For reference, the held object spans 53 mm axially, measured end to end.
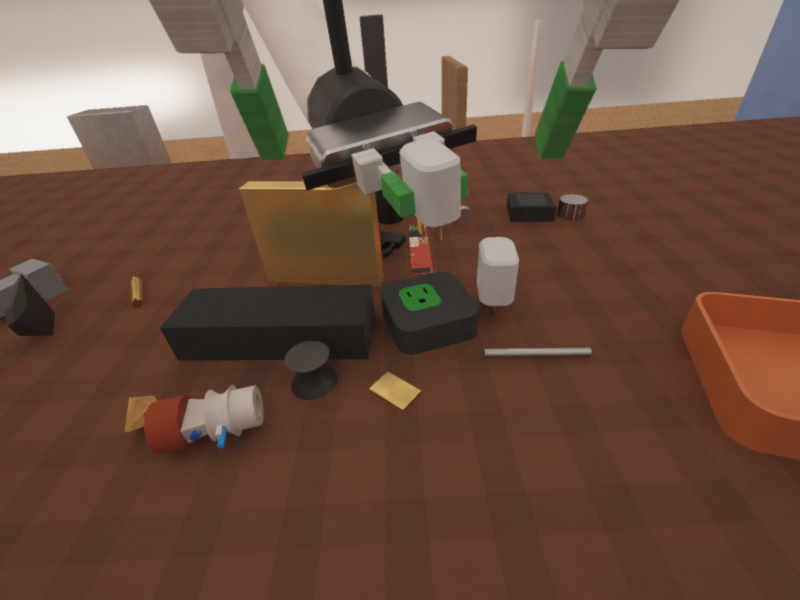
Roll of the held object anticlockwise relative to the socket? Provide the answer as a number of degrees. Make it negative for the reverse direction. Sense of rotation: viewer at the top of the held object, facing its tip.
4.3

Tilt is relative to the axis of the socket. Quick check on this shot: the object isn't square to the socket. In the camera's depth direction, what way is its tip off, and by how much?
Away from the camera, 7.7°

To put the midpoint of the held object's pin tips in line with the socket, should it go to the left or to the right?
left

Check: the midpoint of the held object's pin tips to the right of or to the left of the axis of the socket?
right

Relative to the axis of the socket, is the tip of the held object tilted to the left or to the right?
right

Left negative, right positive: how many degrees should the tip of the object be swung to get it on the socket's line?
-2.7°

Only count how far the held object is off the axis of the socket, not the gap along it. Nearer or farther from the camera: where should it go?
farther

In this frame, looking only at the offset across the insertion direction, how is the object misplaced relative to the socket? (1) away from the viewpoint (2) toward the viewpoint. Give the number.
2

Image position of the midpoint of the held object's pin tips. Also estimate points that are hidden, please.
[434, 234]

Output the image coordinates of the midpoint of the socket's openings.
[419, 296]

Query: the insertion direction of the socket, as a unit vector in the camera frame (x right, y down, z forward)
[0.06, 0.80, 0.59]

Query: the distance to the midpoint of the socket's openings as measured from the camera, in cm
28.1 cm

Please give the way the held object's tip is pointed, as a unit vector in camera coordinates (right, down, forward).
[0.12, 0.72, 0.69]

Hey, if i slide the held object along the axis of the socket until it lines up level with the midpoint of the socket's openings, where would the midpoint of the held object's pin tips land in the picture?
[435, 302]

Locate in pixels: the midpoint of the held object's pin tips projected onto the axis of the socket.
[416, 229]
